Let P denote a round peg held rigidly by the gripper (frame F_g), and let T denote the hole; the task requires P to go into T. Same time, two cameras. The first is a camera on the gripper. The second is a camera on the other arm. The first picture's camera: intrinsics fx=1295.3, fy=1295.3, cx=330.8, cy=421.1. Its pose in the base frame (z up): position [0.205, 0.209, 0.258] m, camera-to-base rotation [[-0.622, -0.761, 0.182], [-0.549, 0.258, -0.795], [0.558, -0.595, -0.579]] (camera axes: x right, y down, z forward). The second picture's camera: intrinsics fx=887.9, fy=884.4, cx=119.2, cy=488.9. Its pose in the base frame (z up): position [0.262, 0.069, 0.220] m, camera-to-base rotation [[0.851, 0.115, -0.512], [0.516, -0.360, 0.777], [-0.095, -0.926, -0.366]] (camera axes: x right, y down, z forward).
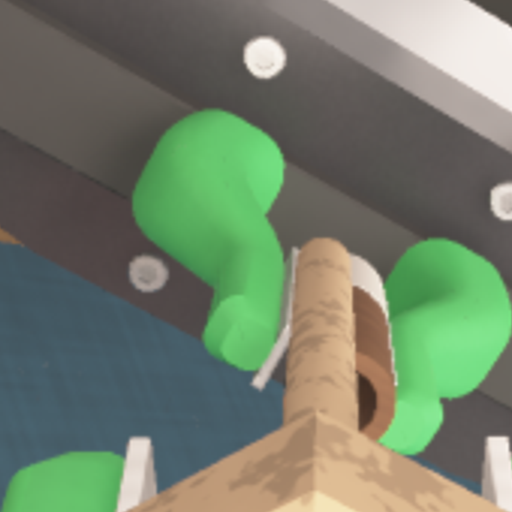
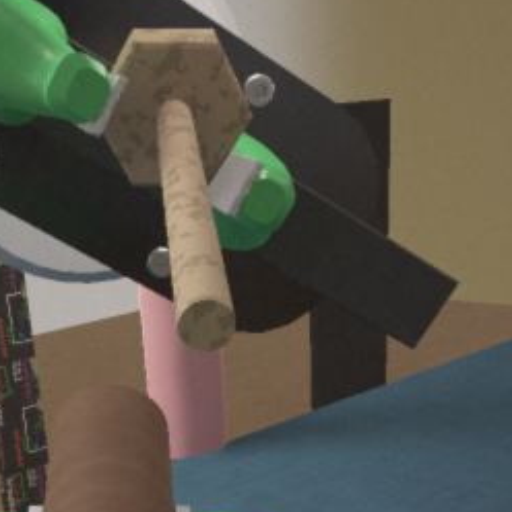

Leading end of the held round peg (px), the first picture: (323, 264)
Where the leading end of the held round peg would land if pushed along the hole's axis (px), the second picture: (206, 327)
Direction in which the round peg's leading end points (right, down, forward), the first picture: [0.00, -0.40, 0.92]
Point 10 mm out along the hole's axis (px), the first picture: (341, 455)
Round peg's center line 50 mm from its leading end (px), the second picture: (173, 120)
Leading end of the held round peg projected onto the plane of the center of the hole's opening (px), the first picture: (323, 263)
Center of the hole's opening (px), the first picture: (340, 403)
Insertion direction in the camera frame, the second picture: [0.00, 0.63, -0.78]
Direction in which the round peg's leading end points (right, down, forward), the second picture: [0.00, 0.63, -0.78]
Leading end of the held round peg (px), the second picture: (206, 326)
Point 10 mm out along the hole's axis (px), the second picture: (111, 368)
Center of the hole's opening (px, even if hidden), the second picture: (110, 434)
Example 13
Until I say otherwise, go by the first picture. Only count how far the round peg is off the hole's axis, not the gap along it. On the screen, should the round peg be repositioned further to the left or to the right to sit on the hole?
It should be repositioned further to the right.
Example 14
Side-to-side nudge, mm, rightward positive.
1 mm
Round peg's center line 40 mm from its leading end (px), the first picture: (319, 497)
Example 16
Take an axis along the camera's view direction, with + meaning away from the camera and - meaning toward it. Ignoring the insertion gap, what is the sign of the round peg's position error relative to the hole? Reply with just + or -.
-
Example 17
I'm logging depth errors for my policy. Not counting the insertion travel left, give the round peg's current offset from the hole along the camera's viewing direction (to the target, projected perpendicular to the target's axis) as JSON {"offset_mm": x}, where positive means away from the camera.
{"offset_mm": -12}
